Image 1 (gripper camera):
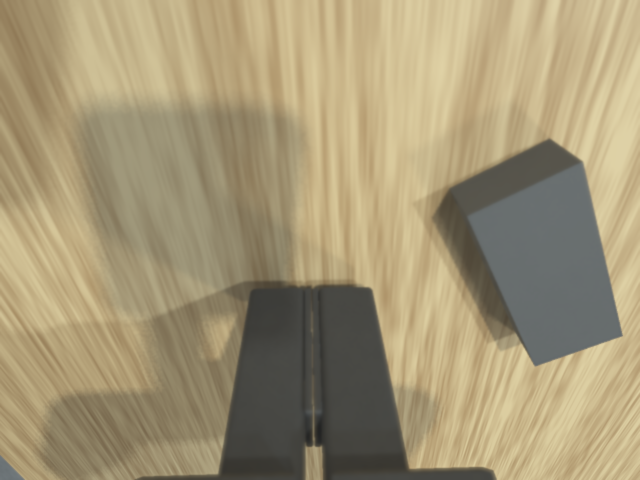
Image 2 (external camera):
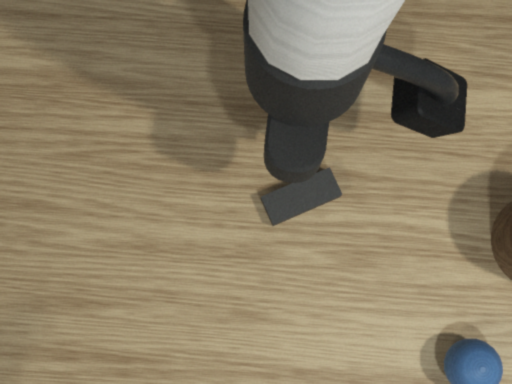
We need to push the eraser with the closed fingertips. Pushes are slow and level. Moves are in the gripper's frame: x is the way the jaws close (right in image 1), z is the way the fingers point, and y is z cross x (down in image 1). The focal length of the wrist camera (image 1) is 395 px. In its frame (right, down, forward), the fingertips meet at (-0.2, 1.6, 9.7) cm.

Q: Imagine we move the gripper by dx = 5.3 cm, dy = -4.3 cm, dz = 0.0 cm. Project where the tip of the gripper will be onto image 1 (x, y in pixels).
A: (590, 131)

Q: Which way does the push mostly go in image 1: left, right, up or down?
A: right

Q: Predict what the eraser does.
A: It slides, and turns clockwise by about 55° (seen from above).

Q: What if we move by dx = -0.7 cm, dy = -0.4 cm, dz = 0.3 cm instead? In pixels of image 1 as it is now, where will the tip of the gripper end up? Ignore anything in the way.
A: (284, 285)

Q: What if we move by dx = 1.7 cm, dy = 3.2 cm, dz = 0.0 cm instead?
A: (370, 384)
